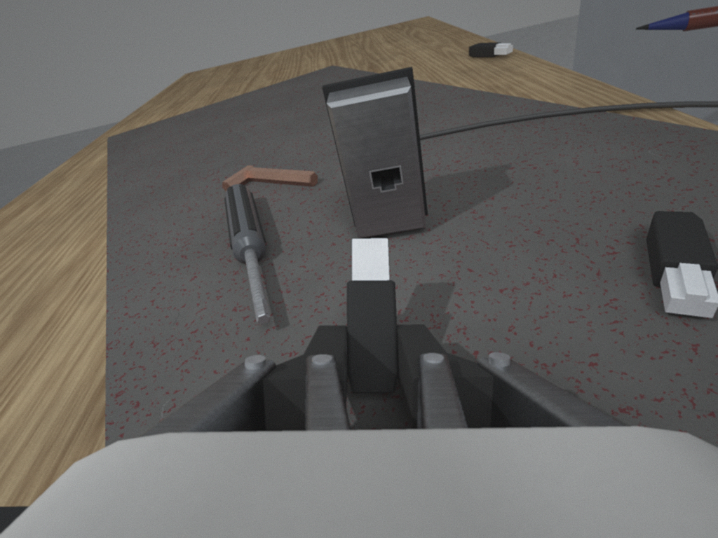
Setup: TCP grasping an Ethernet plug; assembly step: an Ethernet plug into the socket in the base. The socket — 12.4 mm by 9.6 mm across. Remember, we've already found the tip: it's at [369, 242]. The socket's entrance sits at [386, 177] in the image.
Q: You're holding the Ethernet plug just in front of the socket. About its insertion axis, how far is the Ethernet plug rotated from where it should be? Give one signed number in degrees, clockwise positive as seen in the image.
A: +11°
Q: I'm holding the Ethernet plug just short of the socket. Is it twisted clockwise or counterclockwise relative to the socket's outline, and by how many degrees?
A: Clockwise, 11 degrees.
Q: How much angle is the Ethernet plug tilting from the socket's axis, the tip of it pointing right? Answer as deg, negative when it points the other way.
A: 1
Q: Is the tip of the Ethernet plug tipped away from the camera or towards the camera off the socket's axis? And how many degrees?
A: towards, 34°
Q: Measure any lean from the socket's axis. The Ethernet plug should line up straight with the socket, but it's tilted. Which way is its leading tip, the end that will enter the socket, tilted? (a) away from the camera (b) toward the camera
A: b
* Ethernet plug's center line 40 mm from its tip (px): [372, 364]
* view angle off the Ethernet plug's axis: 68°
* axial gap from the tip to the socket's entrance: 49.1 mm
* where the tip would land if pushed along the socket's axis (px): [368, 179]
